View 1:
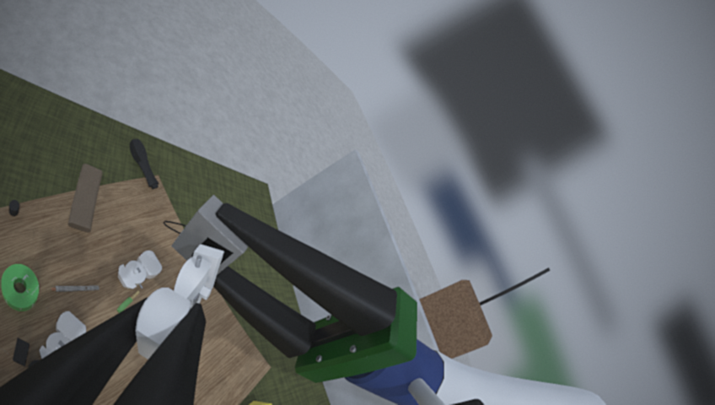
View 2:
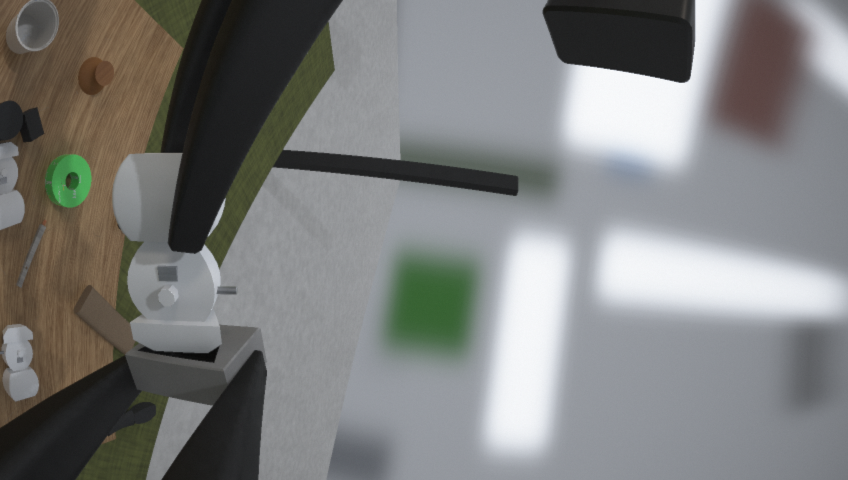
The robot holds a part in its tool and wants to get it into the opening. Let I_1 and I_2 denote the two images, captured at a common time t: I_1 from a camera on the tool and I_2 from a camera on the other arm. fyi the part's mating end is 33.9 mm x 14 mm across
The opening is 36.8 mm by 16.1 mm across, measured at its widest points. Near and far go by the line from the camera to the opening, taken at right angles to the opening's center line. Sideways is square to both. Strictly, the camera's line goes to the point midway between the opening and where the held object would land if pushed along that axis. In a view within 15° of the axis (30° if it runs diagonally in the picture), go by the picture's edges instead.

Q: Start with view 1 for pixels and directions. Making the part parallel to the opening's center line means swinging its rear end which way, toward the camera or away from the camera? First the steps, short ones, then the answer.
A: If it were straight, the part would be seen about 56° from end-on
It's seen about 50° from end-on
Its rear end leans 56 - 50 = 6° toward the camera, so its tip points away from the camera
=> away
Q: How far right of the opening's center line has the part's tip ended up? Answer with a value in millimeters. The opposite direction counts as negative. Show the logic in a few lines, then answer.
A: Tip at [211, 258], opening at [209, 256]
Gap along the axis ≈ 1.3 mm
Pushed straight in, it lands at [212, 257]
Its miss has a component of 3.5 px right
Scale that way ≈ 1.73 px/mm
Offset = 3.5 / 1.73 = 2.0 mm
=> 2.0
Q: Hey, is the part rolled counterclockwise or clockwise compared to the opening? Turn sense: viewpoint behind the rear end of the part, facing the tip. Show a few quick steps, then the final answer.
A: Across its tip, its midline runs from [205, 255] to [217, 262]
Matched to the opening, that would run from [205, 253] to [217, 263]
So it's rolled about 19° counterclockwise
=> counterclockwise
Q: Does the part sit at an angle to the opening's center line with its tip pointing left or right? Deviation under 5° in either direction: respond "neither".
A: neither
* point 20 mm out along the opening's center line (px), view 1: [191, 279]
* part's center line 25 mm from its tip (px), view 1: [190, 288]
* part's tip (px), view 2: [183, 346]
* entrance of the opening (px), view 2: [183, 346]
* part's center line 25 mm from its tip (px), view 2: [174, 281]
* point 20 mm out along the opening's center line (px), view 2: [171, 295]
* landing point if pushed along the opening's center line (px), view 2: [183, 349]
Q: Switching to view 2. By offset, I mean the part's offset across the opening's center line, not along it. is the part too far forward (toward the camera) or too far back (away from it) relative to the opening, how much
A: too far forward, 2.3 mm
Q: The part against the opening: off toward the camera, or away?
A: toward the camera
